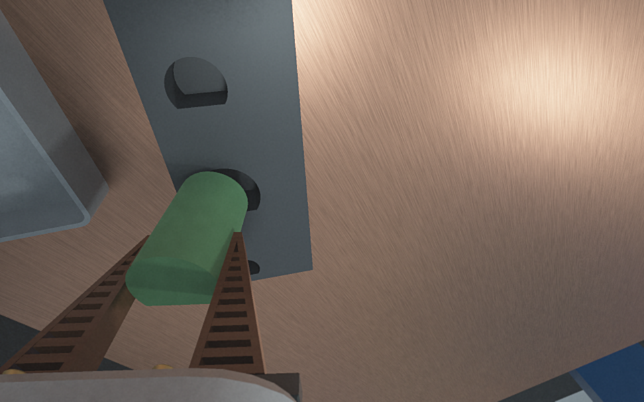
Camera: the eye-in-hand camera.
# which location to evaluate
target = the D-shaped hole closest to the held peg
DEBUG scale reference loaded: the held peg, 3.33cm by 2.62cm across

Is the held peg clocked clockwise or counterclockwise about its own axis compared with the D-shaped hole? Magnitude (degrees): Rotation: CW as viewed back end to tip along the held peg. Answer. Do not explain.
0 degrees

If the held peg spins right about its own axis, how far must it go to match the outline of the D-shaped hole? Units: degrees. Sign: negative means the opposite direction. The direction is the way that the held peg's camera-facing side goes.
0

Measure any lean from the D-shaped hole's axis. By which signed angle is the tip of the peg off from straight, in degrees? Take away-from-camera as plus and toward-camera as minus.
-3°

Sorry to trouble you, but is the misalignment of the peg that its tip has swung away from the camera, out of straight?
No

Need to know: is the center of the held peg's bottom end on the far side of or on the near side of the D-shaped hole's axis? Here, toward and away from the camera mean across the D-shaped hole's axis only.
Near side

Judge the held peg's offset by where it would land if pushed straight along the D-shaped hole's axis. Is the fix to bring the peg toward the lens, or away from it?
Away from the lens, 1 mm.

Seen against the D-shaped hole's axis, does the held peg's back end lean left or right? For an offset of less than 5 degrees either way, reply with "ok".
Left

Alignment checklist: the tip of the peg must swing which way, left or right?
left

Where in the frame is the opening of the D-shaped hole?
x=226, y=198

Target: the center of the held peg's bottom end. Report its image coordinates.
x=214, y=199

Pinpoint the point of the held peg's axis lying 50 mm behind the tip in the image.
x=179, y=277

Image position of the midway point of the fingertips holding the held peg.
x=197, y=240

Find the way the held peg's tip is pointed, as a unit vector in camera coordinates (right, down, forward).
[-0.02, -0.59, 0.81]

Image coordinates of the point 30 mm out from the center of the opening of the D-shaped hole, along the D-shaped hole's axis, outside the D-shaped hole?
x=223, y=235

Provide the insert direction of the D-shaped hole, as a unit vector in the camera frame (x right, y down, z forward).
[-0.20, -0.57, 0.80]

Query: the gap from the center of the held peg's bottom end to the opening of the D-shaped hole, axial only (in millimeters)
4 mm

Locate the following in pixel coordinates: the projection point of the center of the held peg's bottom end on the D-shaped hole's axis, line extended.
x=225, y=203

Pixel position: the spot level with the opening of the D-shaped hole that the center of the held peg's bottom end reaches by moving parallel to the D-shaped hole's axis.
x=215, y=195

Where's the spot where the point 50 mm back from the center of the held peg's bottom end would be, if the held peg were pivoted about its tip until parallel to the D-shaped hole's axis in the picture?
x=204, y=275

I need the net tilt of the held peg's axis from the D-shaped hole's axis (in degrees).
11 degrees
